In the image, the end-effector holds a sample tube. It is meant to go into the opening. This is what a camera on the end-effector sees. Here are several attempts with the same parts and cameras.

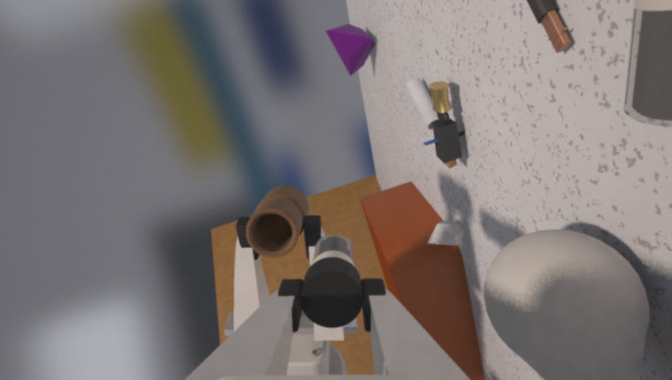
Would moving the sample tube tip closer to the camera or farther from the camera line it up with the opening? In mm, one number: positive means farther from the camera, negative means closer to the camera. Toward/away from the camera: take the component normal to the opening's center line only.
-0.2
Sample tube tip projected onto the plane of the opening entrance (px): (334, 250)
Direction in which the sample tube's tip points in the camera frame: [0.01, -0.23, 0.97]

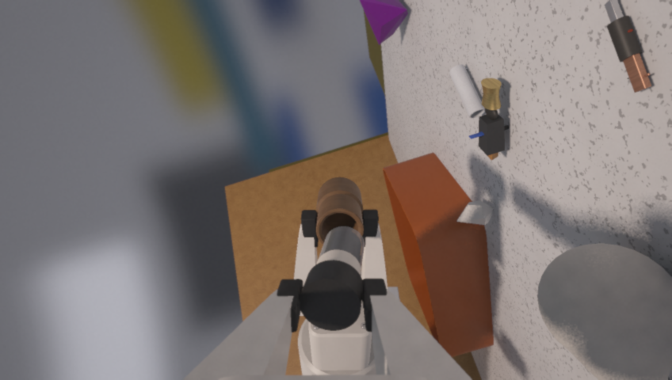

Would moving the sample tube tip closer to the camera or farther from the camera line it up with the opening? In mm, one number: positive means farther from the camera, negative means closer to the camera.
3.2
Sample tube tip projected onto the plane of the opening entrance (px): (344, 225)
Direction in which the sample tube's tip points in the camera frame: [0.14, -0.37, 0.92]

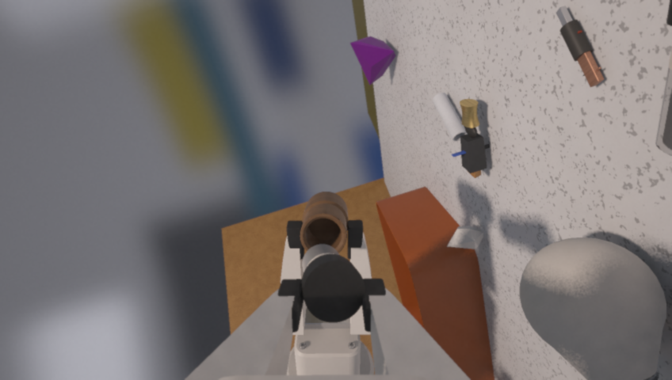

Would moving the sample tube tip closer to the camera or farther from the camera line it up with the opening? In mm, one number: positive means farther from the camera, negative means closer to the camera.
-7.0
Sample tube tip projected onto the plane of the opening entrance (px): (323, 247)
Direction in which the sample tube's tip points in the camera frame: [-0.14, -0.05, 0.99]

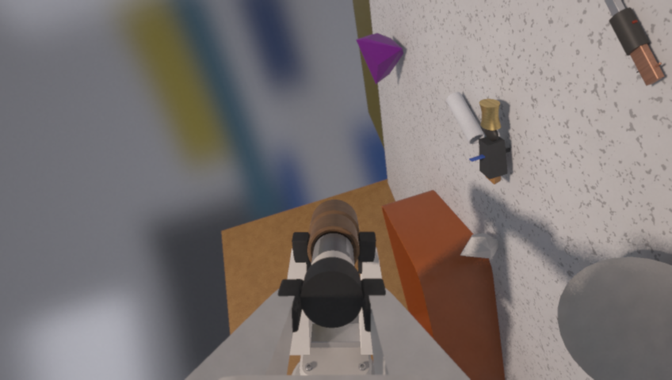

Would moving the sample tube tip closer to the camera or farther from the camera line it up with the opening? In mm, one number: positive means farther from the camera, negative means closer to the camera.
0.0
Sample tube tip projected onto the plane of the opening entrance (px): (333, 251)
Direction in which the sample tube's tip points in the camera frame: [0.01, -0.23, 0.97]

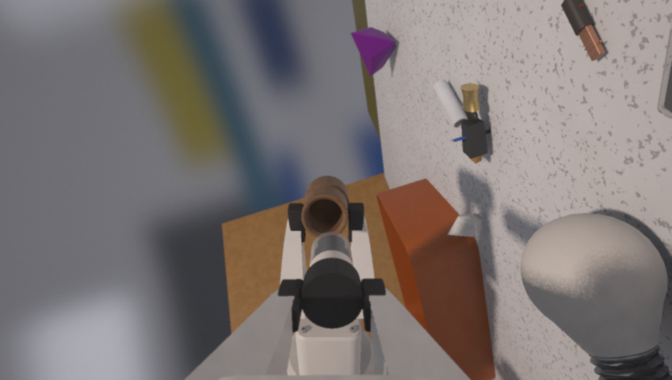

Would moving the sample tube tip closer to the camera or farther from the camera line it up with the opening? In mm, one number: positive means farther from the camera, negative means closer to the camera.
-9.6
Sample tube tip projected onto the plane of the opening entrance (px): (332, 233)
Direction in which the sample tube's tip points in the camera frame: [-0.02, -0.26, 0.96]

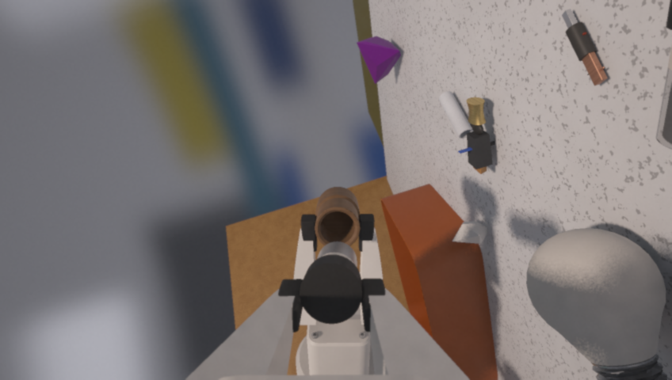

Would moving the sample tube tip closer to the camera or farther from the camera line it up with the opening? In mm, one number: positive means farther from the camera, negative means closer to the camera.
-6.8
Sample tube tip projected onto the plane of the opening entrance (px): (337, 239)
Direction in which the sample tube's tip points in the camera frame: [0.05, -0.09, 0.99]

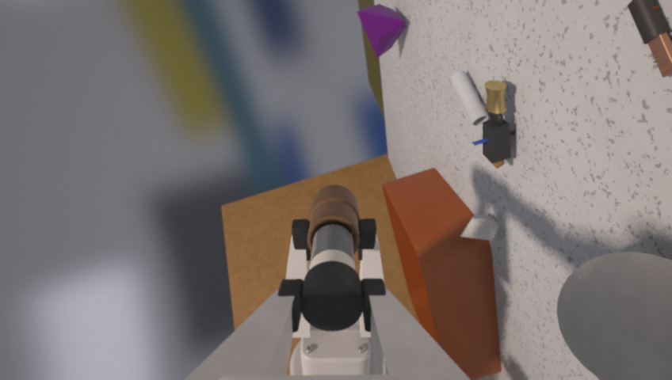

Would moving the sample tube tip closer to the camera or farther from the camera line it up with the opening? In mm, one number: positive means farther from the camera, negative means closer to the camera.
0.1
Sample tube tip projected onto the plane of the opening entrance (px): (333, 240)
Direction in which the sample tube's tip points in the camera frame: [0.00, -0.40, 0.92]

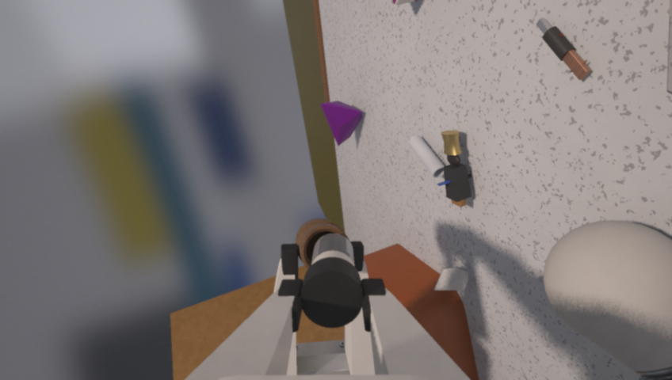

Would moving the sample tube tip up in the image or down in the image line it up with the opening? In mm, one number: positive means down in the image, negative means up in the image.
0.3
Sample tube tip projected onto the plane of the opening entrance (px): (332, 250)
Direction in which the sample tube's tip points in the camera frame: [0.01, -0.23, 0.97]
